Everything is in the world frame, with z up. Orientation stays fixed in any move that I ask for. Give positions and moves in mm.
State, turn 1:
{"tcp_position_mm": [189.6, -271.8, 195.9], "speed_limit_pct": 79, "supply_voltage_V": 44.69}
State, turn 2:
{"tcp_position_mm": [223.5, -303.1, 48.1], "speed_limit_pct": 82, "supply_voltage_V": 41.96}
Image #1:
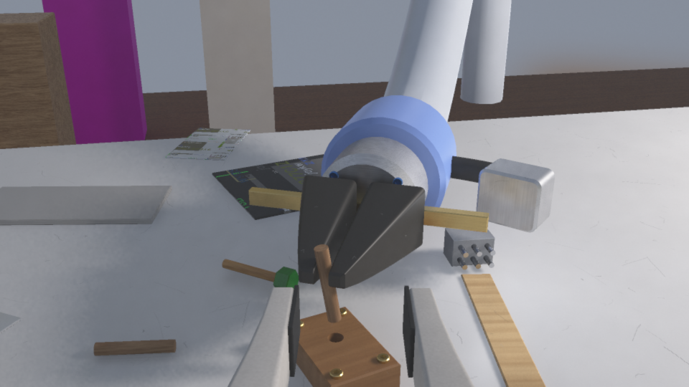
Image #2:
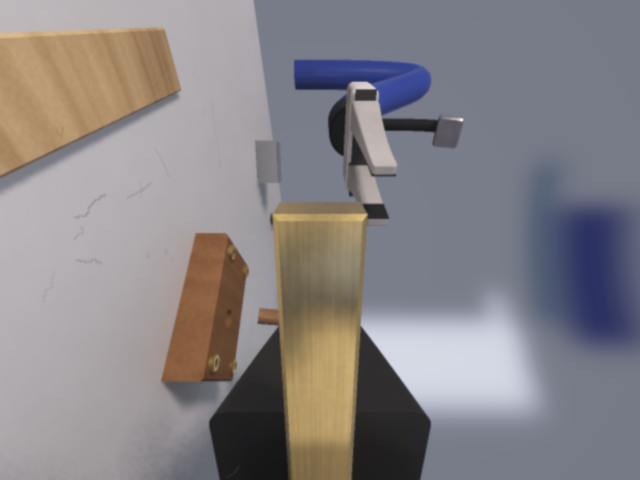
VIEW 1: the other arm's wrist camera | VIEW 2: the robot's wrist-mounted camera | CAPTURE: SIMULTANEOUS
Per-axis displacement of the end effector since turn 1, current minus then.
[33.9, -31.3, -147.8]
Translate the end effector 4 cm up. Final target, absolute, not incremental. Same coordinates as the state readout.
[223.5, -303.1, 88.1]
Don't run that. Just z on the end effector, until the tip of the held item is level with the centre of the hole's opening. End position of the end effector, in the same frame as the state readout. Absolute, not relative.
[223.5, -303.1, 36.8]
